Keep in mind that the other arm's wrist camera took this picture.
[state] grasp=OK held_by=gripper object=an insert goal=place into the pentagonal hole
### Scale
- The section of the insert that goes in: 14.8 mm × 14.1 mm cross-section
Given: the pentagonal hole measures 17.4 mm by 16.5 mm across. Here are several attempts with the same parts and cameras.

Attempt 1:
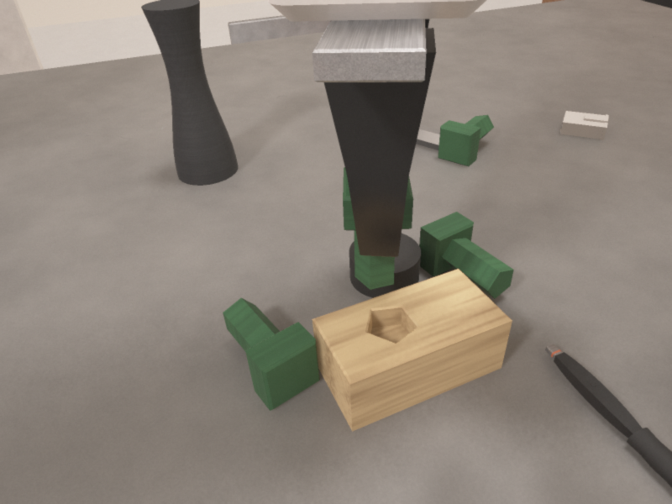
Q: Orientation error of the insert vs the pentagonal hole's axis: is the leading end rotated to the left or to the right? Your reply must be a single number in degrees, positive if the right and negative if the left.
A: 0

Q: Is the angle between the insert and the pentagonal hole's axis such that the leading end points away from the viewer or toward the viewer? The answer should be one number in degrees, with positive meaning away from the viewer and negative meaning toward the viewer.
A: 0

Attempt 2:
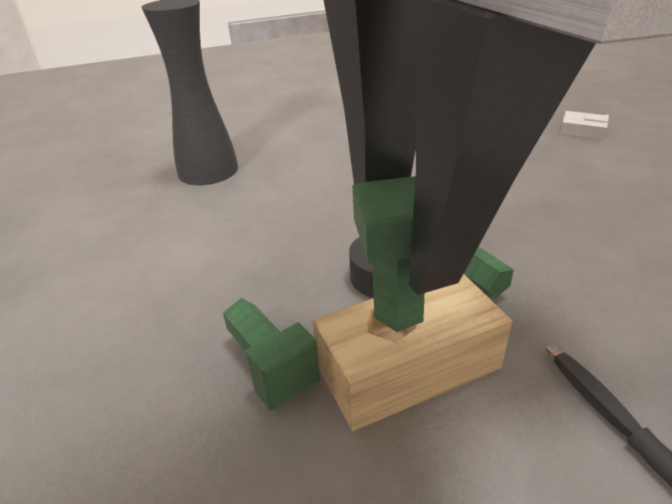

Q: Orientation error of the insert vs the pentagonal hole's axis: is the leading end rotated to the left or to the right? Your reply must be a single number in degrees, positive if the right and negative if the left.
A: 1

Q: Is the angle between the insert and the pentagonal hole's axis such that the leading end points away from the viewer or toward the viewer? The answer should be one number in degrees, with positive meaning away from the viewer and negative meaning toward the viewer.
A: -3

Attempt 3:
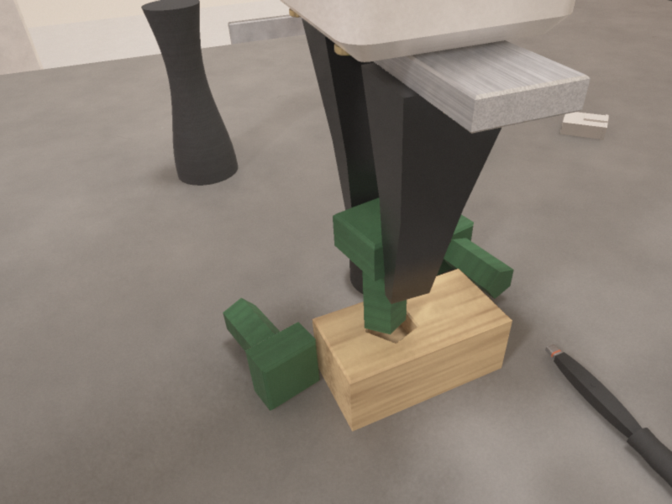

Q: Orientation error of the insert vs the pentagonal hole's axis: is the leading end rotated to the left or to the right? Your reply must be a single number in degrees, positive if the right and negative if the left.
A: 0

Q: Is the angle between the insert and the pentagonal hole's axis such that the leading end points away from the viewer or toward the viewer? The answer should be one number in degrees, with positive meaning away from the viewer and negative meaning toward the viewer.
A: -1

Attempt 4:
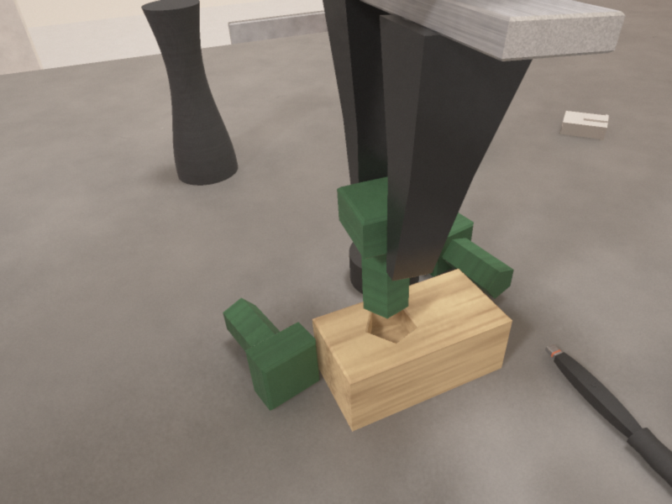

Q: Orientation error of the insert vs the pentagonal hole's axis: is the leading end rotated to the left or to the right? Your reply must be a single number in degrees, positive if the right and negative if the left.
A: 1

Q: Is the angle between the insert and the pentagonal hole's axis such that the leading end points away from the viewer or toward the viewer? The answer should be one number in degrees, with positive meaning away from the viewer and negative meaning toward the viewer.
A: -1

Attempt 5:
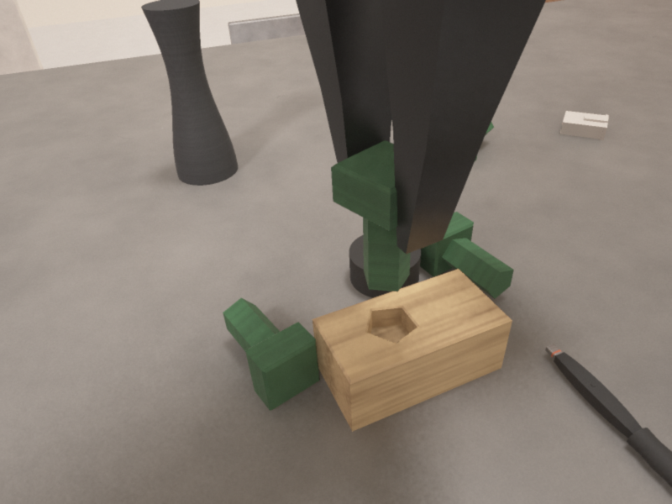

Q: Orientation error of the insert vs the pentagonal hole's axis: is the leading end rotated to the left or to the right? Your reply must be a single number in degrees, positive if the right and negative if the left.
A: 0

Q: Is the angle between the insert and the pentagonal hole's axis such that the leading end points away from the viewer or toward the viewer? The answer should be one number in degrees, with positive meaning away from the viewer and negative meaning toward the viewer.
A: 0

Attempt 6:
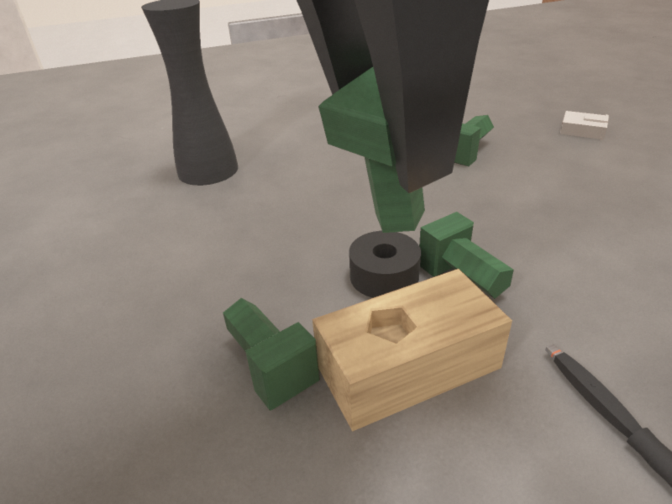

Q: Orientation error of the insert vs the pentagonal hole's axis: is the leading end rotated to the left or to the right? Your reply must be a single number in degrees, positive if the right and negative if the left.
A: 8

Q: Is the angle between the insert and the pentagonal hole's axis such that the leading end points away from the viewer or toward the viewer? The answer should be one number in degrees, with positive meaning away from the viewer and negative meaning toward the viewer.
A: 7

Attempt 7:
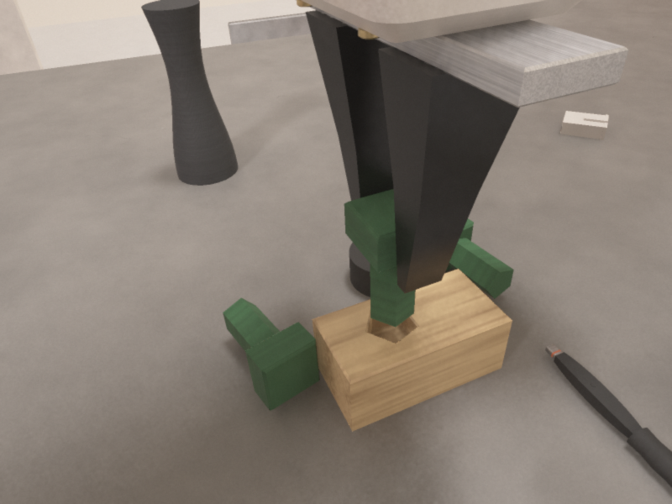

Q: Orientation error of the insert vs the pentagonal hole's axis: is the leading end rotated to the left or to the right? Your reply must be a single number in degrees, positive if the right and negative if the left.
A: 0

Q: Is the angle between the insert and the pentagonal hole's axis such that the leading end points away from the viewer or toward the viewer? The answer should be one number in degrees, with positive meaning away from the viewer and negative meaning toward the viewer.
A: 0

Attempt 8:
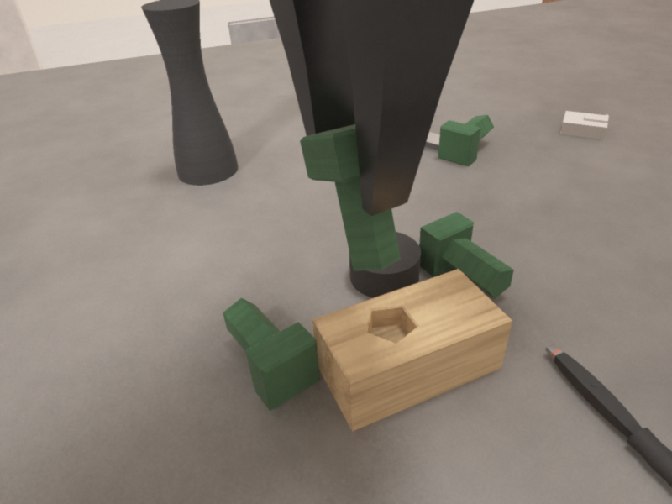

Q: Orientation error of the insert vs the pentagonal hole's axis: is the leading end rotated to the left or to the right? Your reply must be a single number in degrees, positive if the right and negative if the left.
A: 11

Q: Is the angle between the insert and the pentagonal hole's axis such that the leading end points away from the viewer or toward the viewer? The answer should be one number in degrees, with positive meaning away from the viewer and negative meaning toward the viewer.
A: -20
